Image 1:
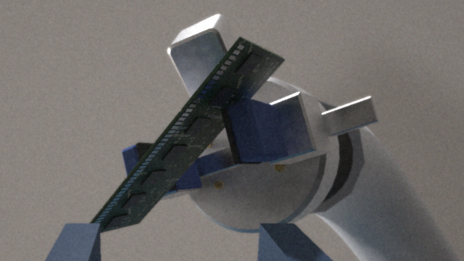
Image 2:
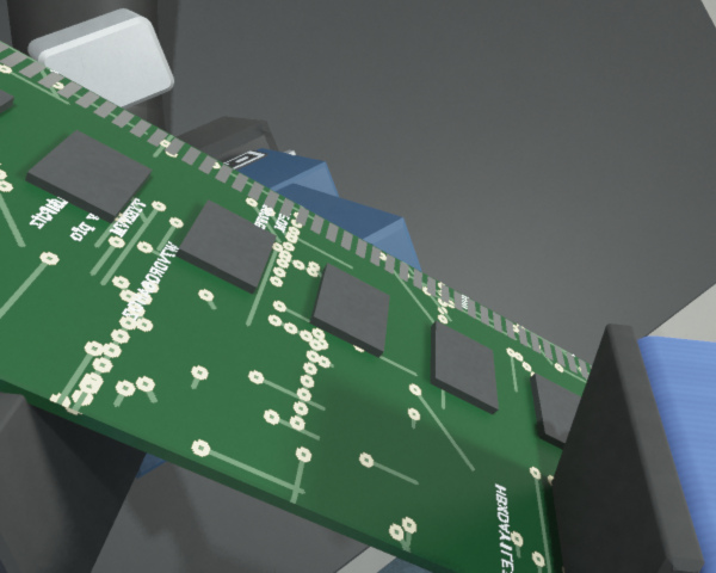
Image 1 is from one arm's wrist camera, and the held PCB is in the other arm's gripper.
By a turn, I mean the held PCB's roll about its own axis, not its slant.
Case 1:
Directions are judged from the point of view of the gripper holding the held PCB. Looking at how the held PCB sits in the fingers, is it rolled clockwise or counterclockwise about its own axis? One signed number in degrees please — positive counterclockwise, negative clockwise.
-27
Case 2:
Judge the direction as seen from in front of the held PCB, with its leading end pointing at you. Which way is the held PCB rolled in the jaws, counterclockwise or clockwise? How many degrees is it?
27 deg counterclockwise
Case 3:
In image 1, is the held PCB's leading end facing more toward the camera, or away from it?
toward
